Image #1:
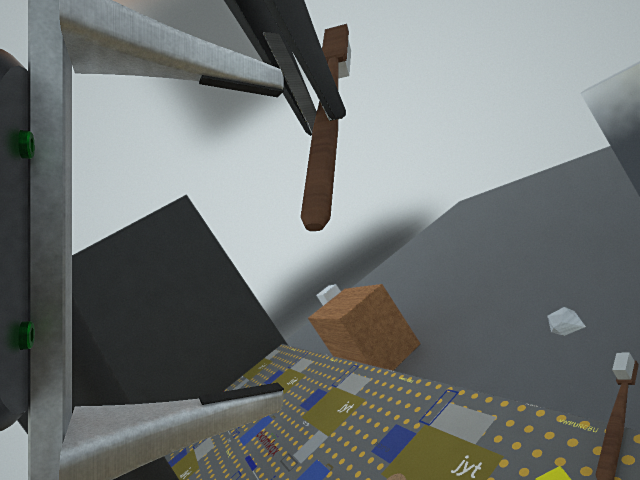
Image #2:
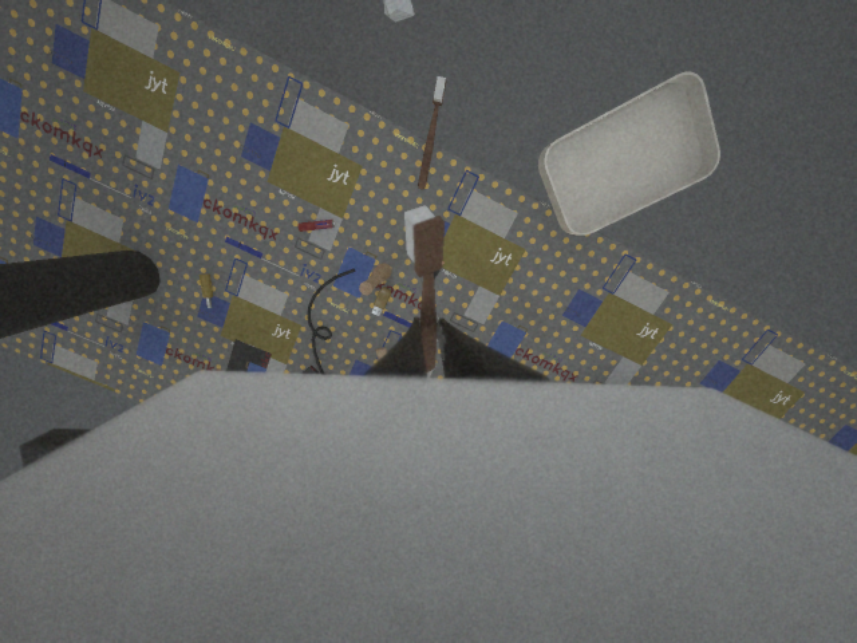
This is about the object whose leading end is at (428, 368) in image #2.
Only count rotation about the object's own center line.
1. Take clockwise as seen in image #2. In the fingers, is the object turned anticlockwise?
Yes
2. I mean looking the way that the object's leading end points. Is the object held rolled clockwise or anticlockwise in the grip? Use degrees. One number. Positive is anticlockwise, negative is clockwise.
29.5
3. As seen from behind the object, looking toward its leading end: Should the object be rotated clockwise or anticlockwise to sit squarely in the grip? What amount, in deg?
Clockwise, 29.5 degrees
